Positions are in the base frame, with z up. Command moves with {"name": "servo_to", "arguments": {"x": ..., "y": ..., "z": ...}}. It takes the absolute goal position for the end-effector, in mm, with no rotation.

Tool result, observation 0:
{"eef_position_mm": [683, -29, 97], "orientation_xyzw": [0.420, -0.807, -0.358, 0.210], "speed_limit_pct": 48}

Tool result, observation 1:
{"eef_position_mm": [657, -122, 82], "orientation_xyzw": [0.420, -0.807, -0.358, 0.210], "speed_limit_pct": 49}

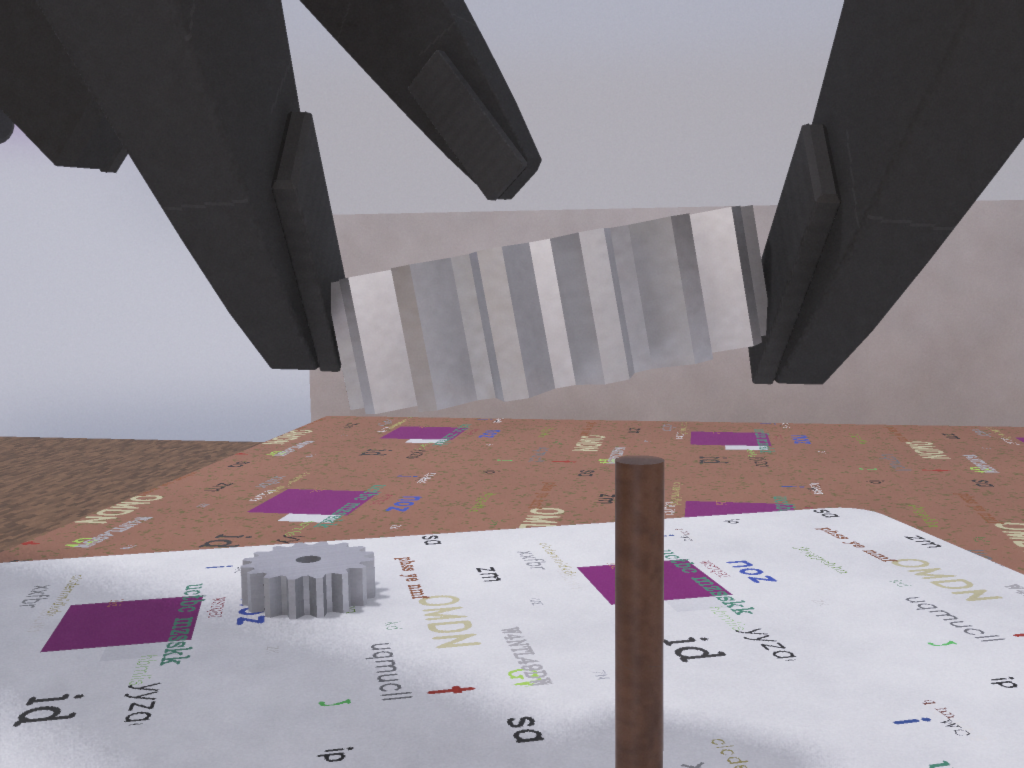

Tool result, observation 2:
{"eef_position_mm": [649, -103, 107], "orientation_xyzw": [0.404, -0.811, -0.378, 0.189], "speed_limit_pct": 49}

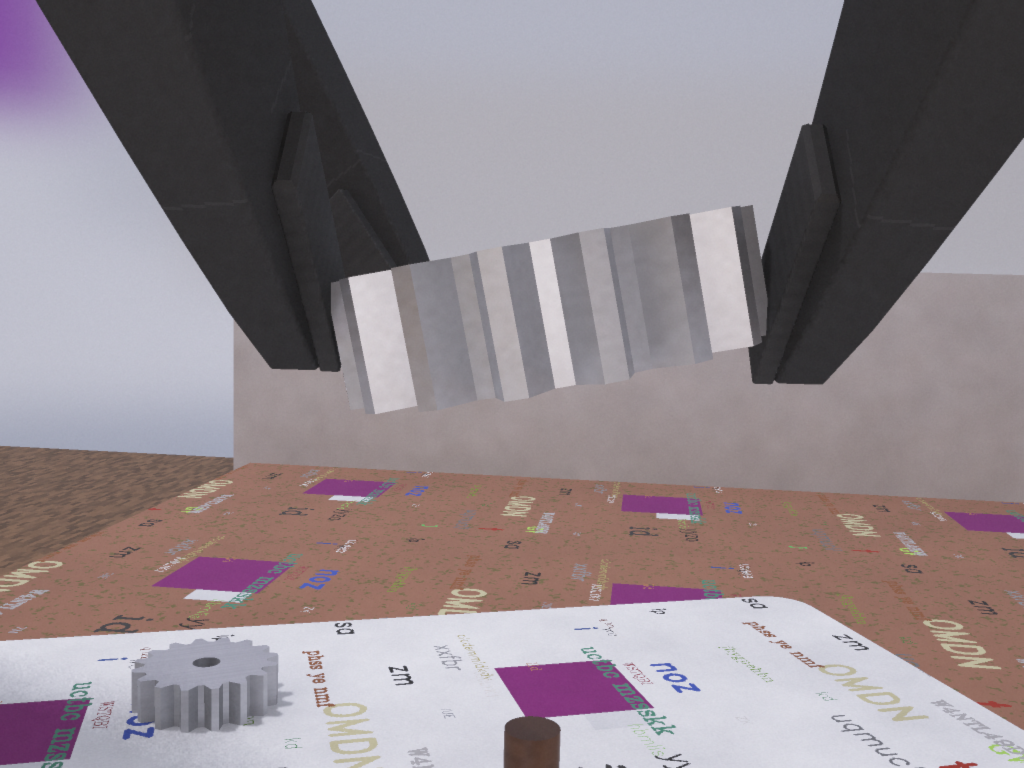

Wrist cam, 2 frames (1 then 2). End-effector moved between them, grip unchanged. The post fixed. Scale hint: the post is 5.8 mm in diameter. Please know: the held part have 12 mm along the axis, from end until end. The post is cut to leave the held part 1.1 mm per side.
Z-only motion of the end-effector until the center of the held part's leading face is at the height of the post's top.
{"name": "servo_to", "arguments": {"x": 649, "y": -103, "z": 70}}
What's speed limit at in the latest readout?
49%
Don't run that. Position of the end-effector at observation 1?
[657, -122, 82]
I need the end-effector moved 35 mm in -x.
{"name": "servo_to", "arguments": {"x": 614, "y": -103, "z": 107}}
